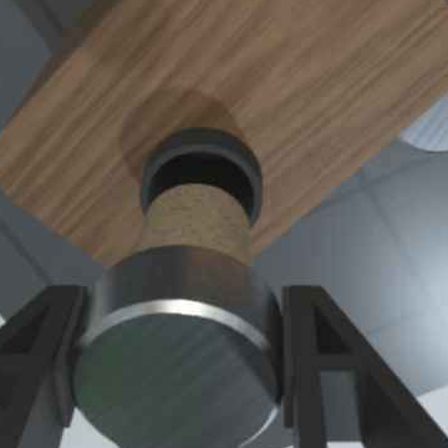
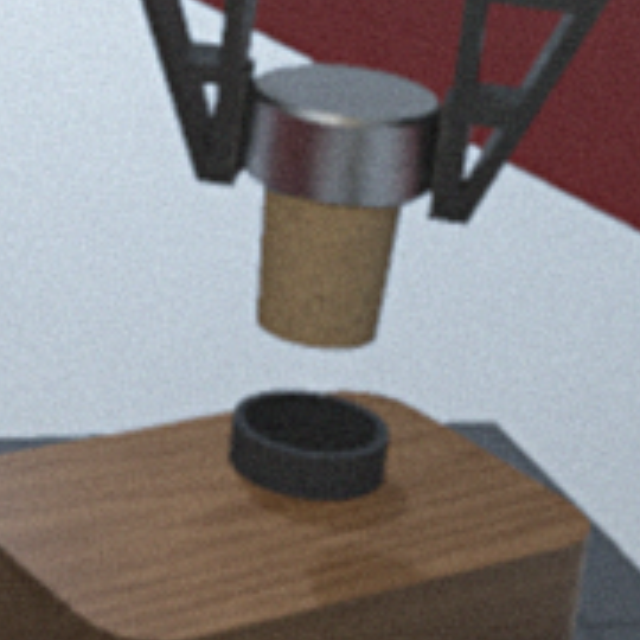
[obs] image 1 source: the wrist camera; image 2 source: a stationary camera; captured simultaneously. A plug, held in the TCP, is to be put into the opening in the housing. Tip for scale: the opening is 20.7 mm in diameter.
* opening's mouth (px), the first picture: (201, 199)
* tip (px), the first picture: (196, 229)
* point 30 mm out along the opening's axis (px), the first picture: (189, 296)
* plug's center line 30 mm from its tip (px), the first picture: (180, 353)
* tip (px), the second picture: (316, 326)
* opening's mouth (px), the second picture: (310, 422)
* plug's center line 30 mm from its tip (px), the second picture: (340, 136)
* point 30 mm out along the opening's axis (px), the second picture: (332, 239)
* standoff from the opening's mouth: 17.6 mm
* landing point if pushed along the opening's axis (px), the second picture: (303, 433)
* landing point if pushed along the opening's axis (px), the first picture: (202, 178)

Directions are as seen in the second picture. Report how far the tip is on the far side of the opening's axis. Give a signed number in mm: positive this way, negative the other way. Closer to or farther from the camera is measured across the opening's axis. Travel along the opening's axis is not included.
-4.4

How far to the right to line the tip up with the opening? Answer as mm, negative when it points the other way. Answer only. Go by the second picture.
+0.8

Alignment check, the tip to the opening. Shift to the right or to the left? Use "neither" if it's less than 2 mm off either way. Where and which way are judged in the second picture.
neither

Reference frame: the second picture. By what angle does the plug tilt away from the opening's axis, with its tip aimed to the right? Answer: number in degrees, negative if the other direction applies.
-1

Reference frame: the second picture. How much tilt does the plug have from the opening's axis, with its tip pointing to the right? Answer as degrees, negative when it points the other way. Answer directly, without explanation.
-1

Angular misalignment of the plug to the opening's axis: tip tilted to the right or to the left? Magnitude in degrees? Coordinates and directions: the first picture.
0 degrees

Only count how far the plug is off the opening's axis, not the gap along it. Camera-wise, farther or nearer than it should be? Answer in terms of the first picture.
Nearer

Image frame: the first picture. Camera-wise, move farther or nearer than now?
Farther
